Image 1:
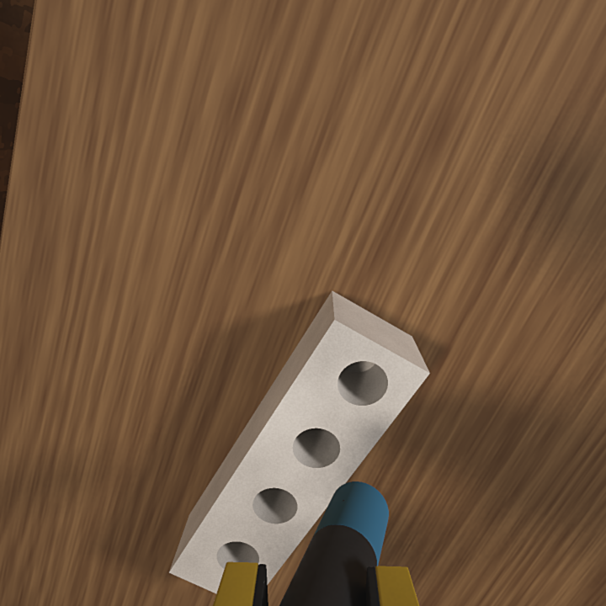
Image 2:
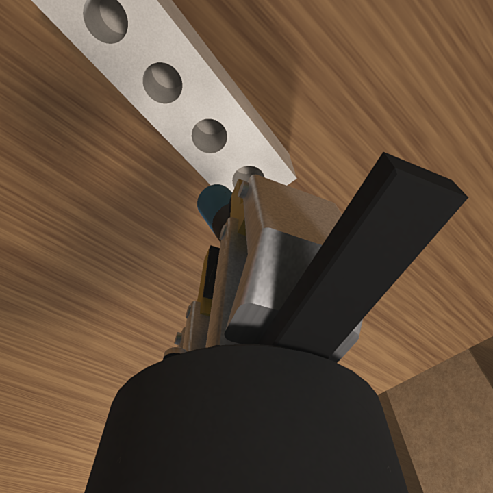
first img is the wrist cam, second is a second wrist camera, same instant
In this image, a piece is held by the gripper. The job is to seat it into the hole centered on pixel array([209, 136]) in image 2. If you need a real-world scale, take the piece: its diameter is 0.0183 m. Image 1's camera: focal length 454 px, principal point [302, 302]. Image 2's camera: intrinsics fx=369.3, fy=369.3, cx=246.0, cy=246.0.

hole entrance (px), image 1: [316, 448]
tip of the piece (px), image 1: [359, 509]
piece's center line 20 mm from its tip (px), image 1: [346, 546]
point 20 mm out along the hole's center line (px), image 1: [316, 482]
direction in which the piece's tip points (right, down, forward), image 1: [0.30, -0.08, 0.95]
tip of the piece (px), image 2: [215, 202]
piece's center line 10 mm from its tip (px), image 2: [221, 209]
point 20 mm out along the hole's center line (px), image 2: [208, 152]
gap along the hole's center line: 42 mm
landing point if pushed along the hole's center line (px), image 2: [216, 163]
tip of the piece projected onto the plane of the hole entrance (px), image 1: [351, 430]
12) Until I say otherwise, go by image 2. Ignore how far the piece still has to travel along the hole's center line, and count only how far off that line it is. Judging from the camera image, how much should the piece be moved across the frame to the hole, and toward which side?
5 mm toward the left
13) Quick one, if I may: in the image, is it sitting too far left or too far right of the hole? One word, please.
right
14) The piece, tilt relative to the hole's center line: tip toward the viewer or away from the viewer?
away
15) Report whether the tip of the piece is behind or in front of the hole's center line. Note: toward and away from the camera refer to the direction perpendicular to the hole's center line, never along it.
behind
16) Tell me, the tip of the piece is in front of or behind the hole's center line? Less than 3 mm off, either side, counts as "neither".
behind
